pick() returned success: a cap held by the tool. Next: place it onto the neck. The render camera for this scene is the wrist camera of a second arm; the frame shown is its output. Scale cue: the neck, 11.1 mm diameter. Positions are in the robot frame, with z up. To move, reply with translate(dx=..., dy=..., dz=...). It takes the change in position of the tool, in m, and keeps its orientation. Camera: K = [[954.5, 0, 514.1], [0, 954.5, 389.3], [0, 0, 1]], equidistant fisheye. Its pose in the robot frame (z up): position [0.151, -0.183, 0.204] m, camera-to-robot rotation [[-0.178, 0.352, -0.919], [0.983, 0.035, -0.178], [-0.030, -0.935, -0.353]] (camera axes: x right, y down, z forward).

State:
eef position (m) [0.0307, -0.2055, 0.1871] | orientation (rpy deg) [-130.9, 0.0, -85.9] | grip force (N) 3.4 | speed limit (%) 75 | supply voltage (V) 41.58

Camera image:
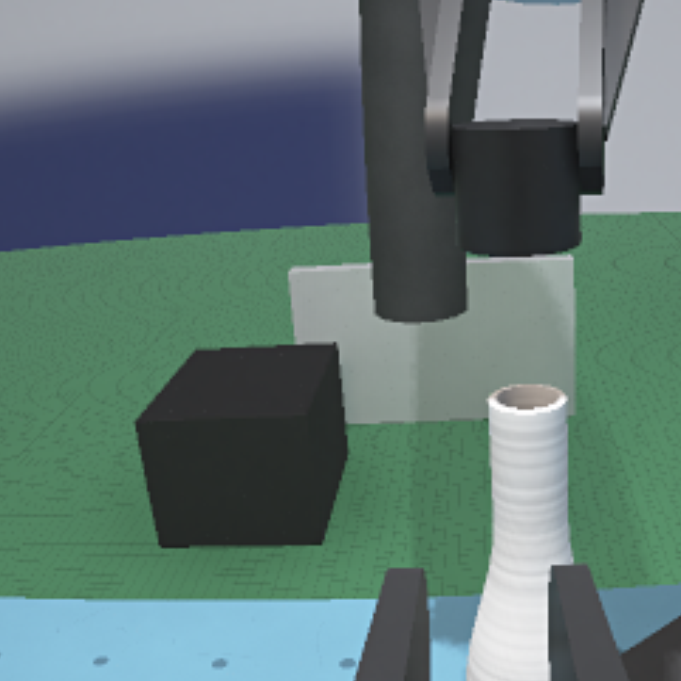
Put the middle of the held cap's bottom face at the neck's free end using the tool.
translate(dx=-0.0004, dy=0.0005, dz=-0.0219)
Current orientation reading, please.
[-130.9, 0.0, -85.9]
